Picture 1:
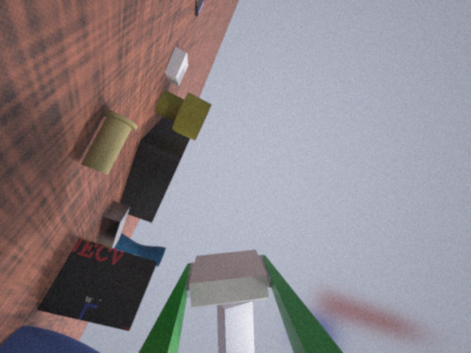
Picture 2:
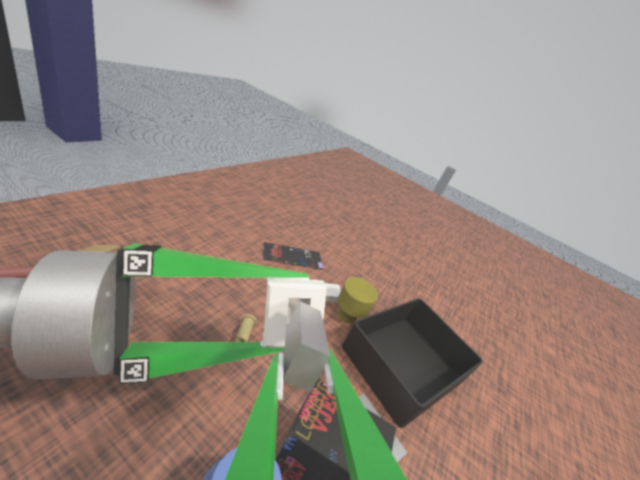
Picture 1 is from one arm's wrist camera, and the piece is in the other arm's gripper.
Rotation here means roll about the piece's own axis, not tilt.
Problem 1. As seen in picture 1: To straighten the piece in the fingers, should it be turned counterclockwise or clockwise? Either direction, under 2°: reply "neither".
Clockwise
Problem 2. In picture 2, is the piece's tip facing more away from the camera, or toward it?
Away
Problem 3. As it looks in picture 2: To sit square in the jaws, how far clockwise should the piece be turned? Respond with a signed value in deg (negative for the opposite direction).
-31
